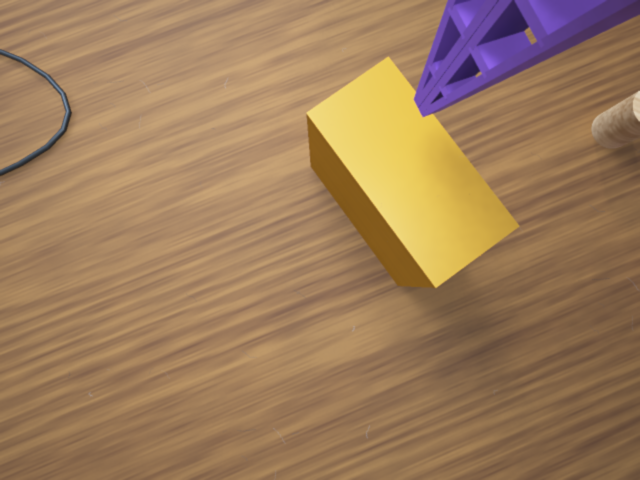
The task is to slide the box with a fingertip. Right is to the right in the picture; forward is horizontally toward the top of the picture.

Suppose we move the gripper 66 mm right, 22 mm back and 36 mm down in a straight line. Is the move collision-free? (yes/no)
yes
